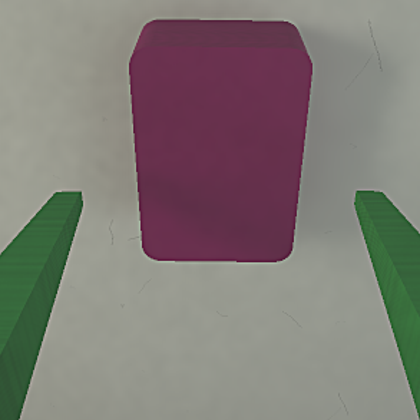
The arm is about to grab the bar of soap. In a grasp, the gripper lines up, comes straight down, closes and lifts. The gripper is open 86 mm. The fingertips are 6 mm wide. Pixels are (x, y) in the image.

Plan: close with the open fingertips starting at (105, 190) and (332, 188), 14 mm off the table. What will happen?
It's held firmly, and lifts cleanly.
